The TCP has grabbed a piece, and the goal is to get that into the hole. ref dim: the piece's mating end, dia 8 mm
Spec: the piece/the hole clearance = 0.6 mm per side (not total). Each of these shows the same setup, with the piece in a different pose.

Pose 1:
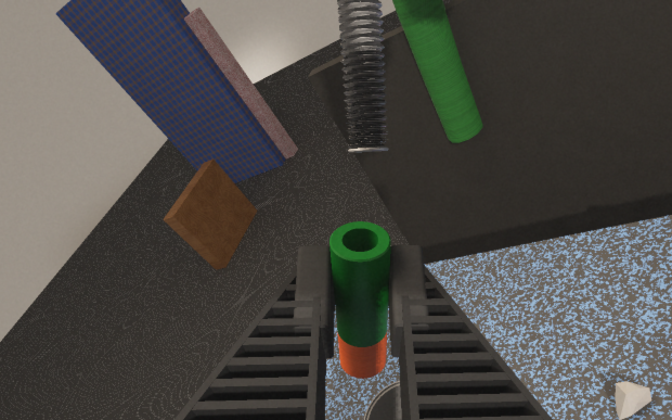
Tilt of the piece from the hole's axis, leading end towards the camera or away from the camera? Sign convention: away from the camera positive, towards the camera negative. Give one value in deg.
-30.2
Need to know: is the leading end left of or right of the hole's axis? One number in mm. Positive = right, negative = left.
2
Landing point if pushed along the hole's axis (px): (369,266)

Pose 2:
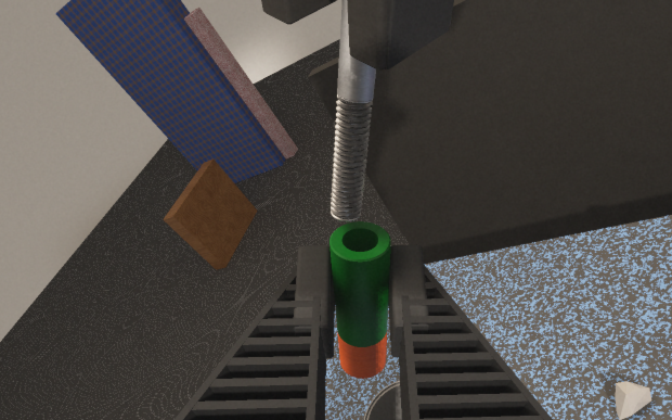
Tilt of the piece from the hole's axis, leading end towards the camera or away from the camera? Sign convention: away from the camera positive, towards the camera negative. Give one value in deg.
-6.0
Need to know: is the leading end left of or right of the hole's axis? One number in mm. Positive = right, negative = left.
-3
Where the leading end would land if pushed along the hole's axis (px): (346,224)

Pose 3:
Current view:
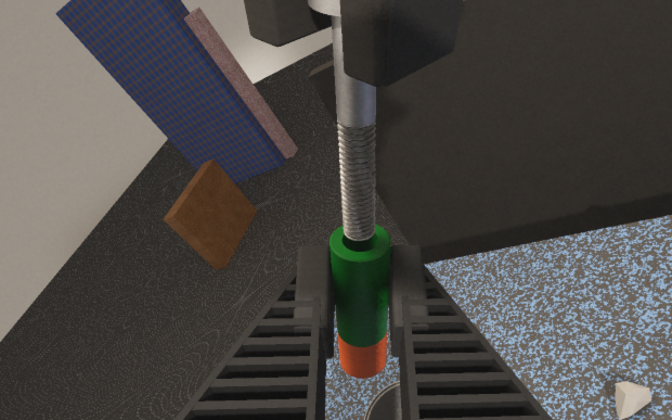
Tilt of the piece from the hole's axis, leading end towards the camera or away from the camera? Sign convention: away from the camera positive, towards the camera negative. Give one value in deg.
0.0
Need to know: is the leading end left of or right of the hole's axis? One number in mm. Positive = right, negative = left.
0
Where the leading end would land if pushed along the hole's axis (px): (359,241)

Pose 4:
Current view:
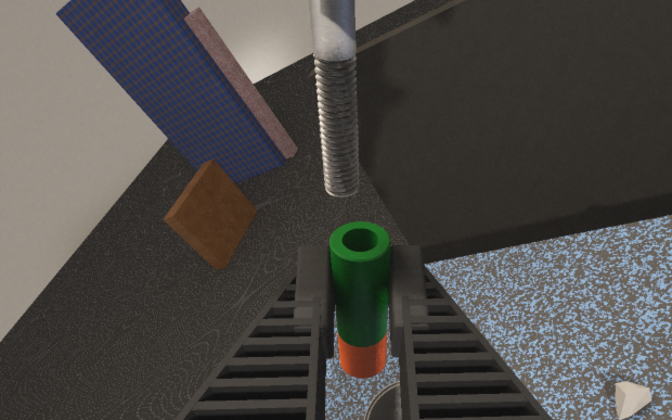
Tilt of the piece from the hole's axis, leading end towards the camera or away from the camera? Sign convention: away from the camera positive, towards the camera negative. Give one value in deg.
0.0
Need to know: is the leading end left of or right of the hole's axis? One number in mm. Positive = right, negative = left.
-4
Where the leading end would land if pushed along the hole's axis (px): (345,238)

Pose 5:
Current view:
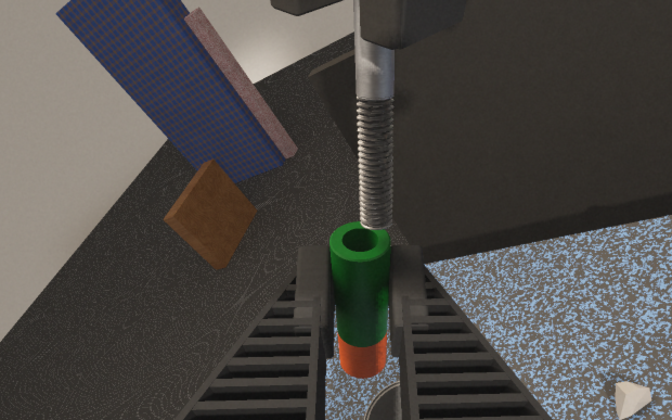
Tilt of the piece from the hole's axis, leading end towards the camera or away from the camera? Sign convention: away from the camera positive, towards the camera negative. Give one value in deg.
-11.7
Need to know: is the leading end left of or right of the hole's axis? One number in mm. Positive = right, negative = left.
4
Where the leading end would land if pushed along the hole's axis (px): (376,241)

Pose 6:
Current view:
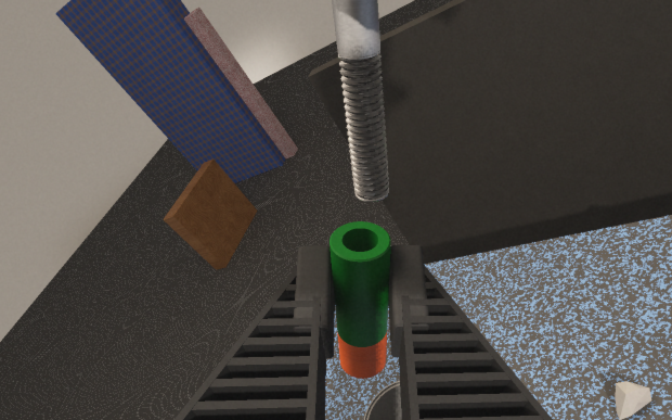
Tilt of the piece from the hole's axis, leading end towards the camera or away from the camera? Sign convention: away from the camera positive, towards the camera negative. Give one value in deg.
-3.3
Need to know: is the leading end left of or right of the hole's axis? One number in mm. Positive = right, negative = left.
3
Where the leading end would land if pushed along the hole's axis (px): (372,245)

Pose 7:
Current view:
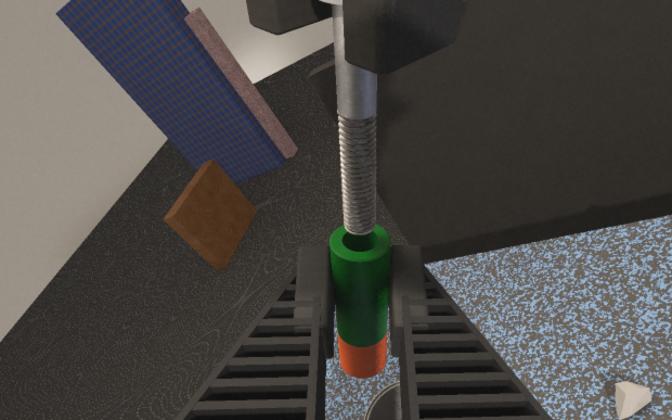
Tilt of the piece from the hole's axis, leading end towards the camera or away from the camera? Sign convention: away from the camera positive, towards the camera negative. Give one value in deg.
0.0
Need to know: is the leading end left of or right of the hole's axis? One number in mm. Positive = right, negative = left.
0
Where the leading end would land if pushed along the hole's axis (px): (360,239)

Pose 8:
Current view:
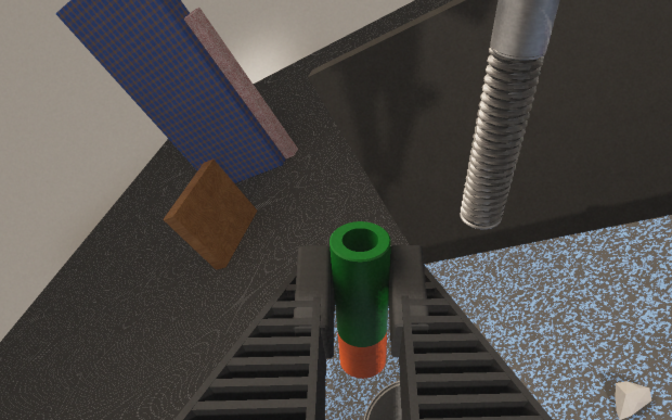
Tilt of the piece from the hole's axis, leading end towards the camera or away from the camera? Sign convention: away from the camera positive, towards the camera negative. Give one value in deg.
0.0
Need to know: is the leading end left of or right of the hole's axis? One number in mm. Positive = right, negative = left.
25
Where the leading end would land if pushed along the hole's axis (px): (461,302)
